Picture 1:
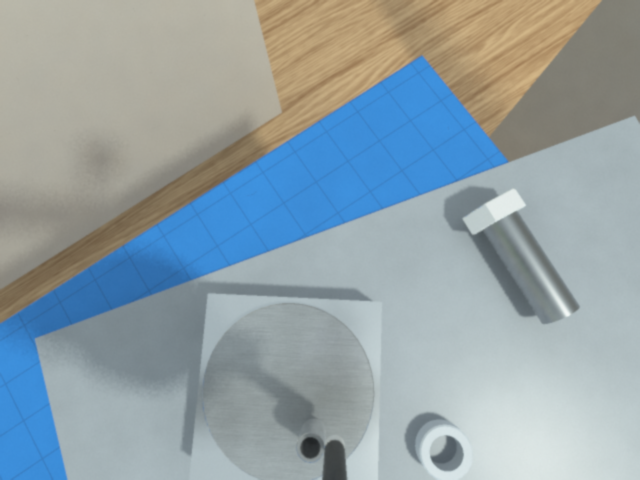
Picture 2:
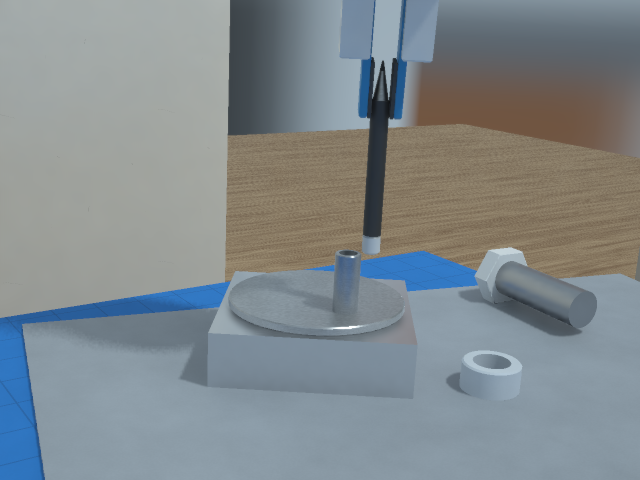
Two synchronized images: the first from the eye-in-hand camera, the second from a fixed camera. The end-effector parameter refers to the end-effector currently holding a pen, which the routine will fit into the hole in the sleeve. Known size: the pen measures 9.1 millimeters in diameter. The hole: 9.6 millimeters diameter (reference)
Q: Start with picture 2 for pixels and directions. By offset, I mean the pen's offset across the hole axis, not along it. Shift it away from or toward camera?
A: Toward

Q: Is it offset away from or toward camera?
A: Away

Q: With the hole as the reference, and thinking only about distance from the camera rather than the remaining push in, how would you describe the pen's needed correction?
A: Closer to the camera

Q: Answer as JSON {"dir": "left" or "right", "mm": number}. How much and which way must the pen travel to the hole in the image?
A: {"dir": "left", "mm": 11}

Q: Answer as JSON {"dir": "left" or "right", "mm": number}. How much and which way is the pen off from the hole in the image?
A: {"dir": "right", "mm": 11}

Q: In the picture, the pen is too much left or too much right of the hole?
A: Too much right
